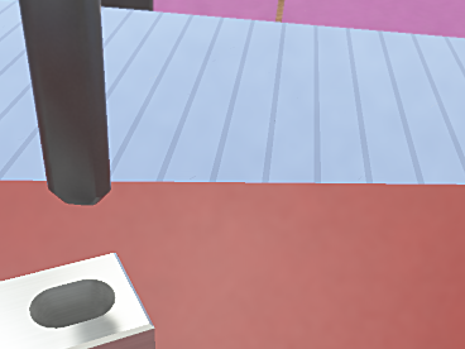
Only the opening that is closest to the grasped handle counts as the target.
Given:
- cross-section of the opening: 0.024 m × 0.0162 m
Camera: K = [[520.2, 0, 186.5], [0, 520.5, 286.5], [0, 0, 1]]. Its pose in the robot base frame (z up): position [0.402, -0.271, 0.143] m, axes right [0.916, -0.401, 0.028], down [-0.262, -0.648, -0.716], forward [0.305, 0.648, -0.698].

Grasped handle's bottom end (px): (80, 199)
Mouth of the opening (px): (73, 302)
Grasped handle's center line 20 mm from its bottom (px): (73, 130)
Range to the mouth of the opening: 14.9 cm
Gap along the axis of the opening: 23.1 mm
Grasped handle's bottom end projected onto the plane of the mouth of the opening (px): (89, 263)
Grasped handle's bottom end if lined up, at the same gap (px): (61, 237)
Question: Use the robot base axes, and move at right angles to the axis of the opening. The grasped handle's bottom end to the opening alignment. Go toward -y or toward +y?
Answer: -y
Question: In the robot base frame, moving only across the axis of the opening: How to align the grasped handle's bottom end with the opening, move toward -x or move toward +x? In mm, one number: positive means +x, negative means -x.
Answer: -8.8
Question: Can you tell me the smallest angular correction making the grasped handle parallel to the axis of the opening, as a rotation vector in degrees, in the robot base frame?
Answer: [0, -1, 0]
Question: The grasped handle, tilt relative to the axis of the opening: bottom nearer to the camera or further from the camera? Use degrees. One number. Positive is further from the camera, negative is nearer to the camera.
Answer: 0
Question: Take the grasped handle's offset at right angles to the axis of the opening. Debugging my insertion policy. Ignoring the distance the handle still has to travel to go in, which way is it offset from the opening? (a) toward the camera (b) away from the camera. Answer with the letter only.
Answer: b
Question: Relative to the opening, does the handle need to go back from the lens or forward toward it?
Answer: Forward toward the lens, 15.5 mm.
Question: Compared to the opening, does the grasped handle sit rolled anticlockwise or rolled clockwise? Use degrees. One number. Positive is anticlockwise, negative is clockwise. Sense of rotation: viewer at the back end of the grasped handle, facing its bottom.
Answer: -28
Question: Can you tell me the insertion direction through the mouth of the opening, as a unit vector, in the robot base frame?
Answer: [0.00, 0.00, -1.00]
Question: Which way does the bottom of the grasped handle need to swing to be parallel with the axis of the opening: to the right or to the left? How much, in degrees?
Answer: Right, 1°
